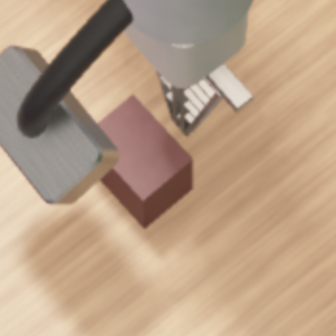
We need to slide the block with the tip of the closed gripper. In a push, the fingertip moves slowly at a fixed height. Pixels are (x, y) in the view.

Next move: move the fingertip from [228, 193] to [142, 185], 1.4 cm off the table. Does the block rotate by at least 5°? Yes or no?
Yes
